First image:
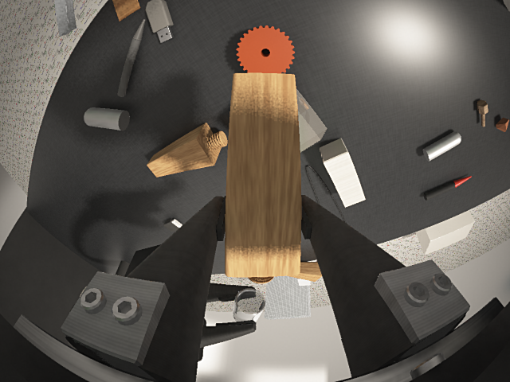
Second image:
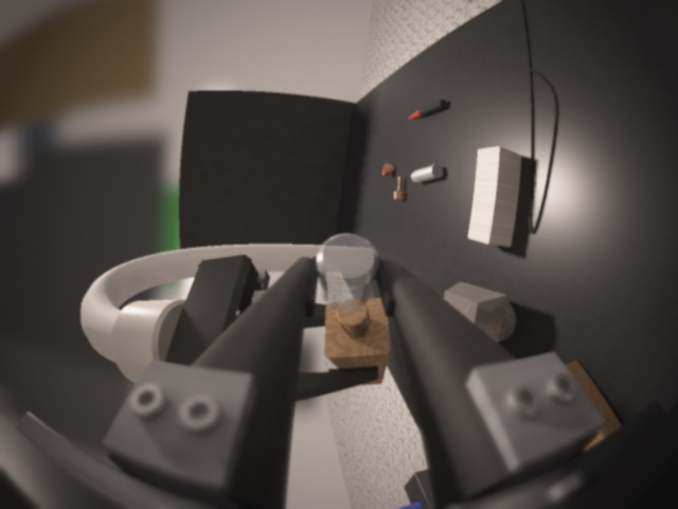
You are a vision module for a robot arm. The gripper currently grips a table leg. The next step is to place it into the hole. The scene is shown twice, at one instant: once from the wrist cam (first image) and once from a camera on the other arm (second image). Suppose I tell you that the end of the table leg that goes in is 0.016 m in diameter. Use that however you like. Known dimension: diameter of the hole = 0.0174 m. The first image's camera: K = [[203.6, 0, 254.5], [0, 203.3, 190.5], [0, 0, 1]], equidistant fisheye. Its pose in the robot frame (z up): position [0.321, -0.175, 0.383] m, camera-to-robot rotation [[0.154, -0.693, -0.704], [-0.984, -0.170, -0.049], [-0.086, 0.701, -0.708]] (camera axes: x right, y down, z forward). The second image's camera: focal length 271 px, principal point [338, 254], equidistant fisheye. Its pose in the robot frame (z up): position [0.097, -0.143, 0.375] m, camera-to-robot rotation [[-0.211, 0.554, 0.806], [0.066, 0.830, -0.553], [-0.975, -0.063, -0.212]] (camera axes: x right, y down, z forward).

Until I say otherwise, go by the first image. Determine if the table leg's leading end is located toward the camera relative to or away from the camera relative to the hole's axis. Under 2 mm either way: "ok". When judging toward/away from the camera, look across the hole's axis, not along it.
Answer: away
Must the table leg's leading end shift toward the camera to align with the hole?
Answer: yes
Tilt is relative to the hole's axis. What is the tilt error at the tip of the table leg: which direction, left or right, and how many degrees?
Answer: Right, 13°
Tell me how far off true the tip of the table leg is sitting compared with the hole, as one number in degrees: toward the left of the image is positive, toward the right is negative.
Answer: -13°
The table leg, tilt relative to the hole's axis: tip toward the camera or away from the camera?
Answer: toward
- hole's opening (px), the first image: [250, 300]
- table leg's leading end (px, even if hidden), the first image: [260, 274]
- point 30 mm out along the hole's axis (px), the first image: [259, 278]
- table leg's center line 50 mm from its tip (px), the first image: [262, 190]
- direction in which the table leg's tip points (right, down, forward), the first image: [0.00, 0.92, 0.39]
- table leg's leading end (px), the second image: [352, 311]
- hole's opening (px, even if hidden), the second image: [345, 289]
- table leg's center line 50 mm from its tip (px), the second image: [362, 350]
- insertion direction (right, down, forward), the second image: [0.02, -0.56, -0.83]
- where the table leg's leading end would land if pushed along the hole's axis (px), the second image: [356, 285]
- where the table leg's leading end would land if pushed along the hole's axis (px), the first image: [252, 295]
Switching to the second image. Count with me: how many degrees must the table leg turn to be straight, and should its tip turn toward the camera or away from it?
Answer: 8 degrees, toward the camera.
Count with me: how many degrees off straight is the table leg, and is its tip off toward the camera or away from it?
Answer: 8 degrees, away from the camera.
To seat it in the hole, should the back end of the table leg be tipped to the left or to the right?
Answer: left
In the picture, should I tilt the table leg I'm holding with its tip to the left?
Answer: No
